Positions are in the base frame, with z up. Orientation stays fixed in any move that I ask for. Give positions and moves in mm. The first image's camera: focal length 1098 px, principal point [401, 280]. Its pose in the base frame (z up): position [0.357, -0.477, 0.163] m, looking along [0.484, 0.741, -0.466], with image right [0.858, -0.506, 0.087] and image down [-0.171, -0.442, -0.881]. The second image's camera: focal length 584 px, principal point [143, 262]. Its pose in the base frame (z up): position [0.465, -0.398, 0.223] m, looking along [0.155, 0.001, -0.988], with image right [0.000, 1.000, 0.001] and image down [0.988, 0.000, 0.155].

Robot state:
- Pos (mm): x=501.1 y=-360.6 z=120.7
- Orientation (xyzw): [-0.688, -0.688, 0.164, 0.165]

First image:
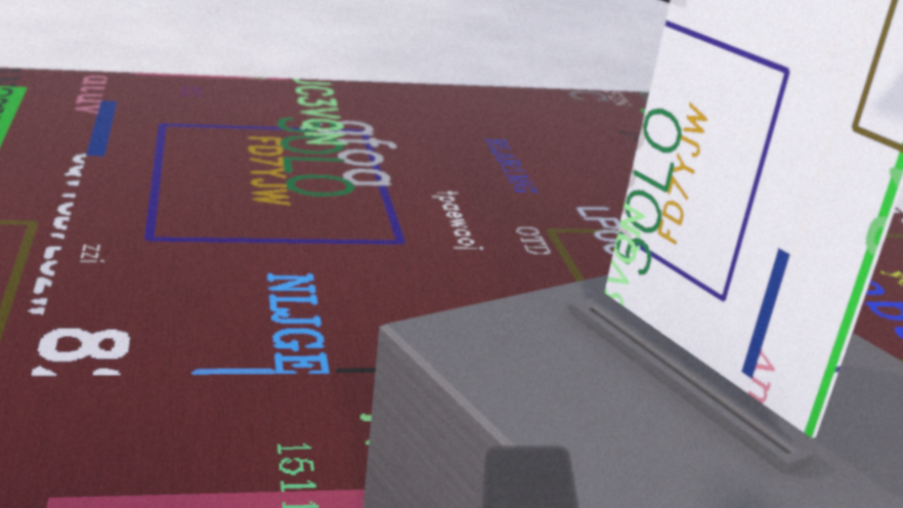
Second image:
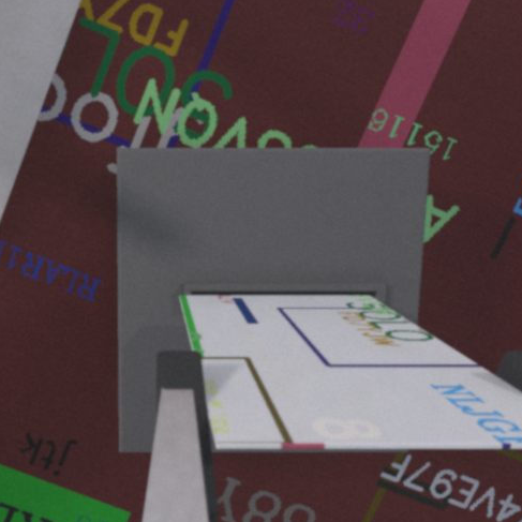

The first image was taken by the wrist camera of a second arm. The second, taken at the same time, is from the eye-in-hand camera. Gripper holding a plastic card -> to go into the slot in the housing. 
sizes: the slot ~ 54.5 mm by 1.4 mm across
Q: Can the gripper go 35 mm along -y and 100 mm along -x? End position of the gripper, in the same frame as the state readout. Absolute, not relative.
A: x=401.1 y=-395.6 z=120.7

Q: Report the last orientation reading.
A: [-0.688, -0.688, 0.164, 0.165]

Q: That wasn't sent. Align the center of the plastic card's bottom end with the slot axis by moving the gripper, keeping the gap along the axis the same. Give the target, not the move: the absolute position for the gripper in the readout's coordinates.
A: x=501.7 y=-356.5 z=120.7
